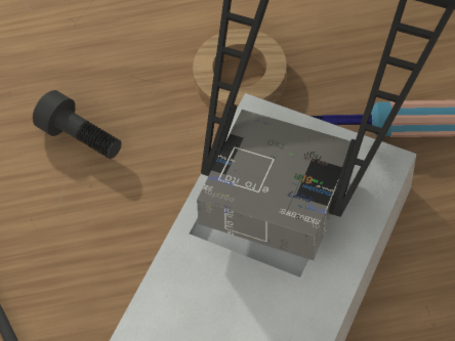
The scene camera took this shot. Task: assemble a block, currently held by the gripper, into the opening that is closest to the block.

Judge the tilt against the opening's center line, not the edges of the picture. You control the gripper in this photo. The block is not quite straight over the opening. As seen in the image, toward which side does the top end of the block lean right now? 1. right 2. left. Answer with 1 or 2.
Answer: 1

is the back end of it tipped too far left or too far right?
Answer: right

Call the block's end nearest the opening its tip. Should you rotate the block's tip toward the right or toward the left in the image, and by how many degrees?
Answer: Toward the right, 2.6°

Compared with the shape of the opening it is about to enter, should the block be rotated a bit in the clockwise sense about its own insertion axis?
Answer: Yes

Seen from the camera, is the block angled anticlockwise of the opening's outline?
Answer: Yes

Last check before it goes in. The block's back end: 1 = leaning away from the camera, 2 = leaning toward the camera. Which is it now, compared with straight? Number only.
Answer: 1

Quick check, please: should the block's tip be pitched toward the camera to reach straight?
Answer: No

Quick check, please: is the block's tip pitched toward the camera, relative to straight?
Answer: Yes

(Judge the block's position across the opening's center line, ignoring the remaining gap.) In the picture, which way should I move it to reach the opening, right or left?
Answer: left
